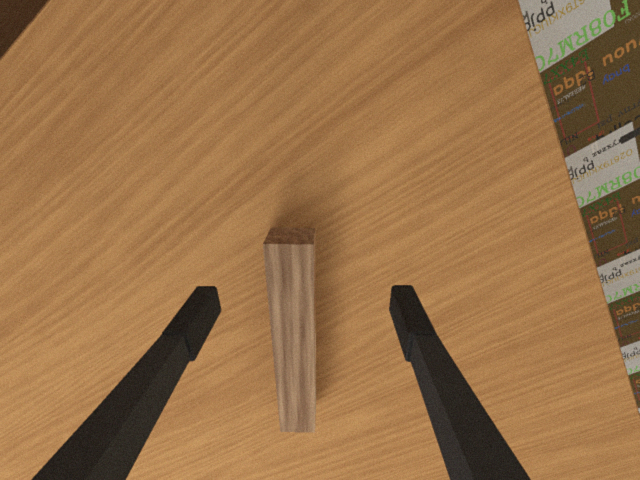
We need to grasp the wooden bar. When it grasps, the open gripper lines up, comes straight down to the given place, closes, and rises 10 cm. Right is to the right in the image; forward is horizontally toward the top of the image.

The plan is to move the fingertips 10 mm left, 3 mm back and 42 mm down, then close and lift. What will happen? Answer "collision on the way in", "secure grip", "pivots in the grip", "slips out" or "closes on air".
secure grip

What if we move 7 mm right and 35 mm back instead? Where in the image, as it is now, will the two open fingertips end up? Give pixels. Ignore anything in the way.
(244, 358) and (396, 358)

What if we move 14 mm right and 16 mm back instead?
(255, 327) and (417, 327)

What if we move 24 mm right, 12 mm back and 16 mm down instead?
(283, 300) and (430, 299)

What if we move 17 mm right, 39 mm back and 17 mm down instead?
(272, 337) and (406, 337)

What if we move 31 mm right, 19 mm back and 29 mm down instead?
(299, 295) and (431, 294)

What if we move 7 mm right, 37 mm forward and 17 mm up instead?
(206, 236) and (438, 233)
